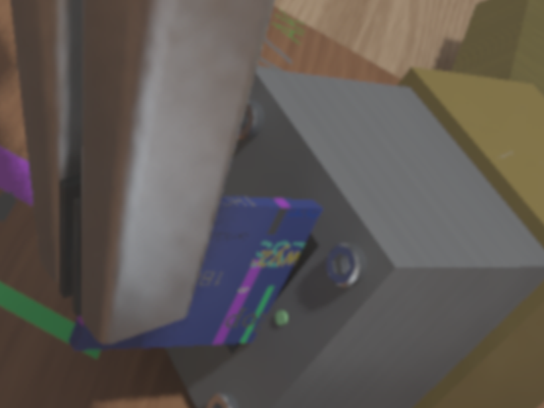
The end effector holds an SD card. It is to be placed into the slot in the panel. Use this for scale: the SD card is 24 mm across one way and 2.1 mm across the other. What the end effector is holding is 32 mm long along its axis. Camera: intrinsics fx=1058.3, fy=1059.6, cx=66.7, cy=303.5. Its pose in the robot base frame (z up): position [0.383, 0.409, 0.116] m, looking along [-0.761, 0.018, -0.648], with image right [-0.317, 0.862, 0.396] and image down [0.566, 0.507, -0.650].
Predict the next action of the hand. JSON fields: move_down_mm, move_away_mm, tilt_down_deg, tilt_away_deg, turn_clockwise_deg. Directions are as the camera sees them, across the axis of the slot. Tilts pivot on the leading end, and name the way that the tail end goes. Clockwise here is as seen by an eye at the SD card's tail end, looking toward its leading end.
{"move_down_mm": 3.2, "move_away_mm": 3.2, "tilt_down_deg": 0, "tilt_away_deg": -1, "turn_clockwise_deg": 11}

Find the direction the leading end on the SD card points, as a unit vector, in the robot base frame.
[-0.68, 0.73, 0.00]

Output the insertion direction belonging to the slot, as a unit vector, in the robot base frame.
[-0.69, 0.72, 0.00]
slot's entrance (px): (269, 296)
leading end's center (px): (283, 274)
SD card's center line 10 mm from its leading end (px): (230, 274)
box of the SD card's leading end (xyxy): [245, 200, 323, 342]
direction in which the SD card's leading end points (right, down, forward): [0.85, -0.02, 0.53]

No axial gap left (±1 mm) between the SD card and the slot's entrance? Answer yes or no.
yes
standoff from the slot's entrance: 0.2 mm
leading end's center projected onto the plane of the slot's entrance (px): (284, 274)
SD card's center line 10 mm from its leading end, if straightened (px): (230, 274)
